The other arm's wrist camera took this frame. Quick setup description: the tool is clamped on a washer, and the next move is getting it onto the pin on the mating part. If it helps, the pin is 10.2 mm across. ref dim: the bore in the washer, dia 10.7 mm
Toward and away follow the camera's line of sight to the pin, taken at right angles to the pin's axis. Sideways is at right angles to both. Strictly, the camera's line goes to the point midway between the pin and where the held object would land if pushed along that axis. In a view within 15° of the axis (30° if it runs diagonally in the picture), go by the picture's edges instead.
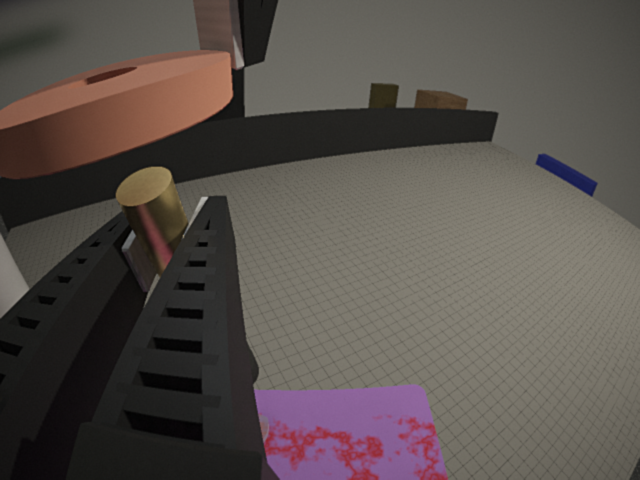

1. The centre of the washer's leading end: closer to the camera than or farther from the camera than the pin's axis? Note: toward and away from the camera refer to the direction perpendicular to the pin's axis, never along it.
Farther
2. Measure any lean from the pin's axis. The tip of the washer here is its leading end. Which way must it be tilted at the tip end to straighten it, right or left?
right
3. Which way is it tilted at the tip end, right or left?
left
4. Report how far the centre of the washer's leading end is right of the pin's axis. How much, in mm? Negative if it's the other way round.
-1.0
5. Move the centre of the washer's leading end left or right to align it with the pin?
Right
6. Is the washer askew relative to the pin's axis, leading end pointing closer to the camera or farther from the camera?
Closer
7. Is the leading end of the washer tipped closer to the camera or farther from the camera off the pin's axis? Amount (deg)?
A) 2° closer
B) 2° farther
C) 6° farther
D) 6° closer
D
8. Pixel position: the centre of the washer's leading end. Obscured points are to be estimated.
[109, 115]
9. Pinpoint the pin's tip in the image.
[143, 185]
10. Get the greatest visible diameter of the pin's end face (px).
60 px
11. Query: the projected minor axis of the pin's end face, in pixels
32 px
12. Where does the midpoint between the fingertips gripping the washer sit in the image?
[110, 108]
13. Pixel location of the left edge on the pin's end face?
[116, 198]
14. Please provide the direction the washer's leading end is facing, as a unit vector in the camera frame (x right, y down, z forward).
[-0.03, 0.77, 0.64]
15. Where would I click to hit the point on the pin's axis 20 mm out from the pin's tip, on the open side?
[103, 74]
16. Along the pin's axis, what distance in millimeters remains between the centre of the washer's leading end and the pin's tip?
13.2 mm
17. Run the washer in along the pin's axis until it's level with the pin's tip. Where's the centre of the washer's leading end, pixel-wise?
[136, 184]
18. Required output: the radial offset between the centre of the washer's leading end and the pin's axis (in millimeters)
1.6 mm
